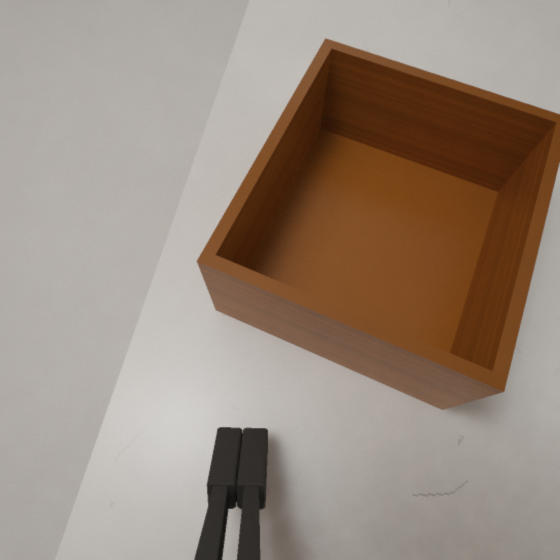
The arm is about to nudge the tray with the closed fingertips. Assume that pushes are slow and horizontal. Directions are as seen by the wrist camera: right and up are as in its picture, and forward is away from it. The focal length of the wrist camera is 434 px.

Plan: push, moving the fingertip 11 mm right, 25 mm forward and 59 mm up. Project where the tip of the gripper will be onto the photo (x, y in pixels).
[277, 258]

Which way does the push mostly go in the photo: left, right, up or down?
up

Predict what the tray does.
It slides, and turns clockwise by about 20° (seen from above).
